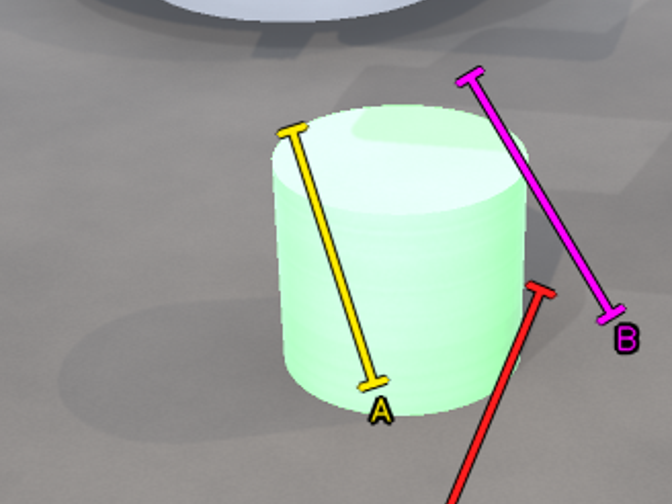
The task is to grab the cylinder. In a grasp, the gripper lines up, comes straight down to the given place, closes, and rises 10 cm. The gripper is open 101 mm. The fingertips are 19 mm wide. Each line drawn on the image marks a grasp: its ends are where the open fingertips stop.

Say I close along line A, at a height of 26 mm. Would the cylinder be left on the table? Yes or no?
No
